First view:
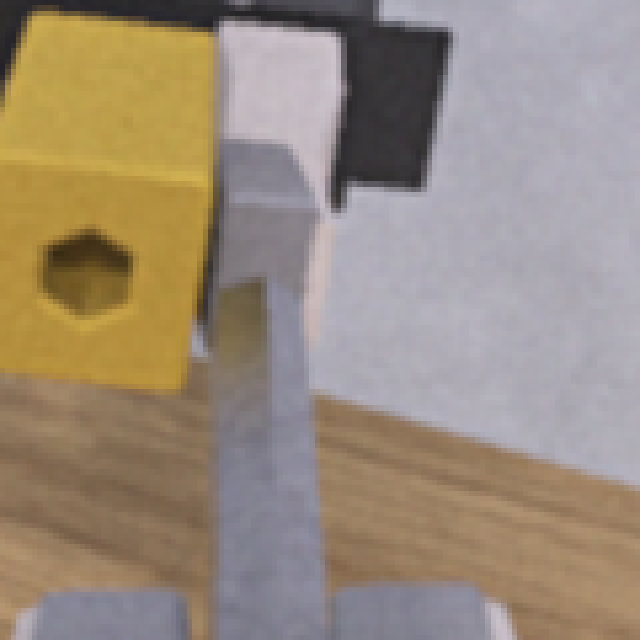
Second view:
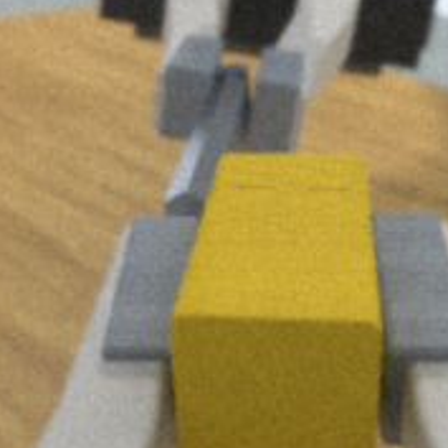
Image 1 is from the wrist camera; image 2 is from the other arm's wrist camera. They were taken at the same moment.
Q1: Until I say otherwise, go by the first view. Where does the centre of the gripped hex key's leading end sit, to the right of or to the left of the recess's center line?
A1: right
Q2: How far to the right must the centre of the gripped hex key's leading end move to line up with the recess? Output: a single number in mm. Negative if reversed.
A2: -13.0
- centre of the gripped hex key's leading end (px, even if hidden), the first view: [257, 314]
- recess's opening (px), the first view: [87, 279]
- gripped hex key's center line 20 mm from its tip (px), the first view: [261, 451]
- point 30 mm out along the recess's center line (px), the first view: [53, 490]
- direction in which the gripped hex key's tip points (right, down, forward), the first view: [0.06, -0.53, 0.84]
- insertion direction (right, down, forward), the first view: [0.06, -0.53, 0.84]
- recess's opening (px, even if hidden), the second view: [291, 223]
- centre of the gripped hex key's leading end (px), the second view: [188, 217]
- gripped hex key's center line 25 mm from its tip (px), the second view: [213, 143]
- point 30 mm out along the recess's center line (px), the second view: [299, 134]
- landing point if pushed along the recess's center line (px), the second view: [186, 223]
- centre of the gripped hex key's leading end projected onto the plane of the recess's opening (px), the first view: [256, 304]
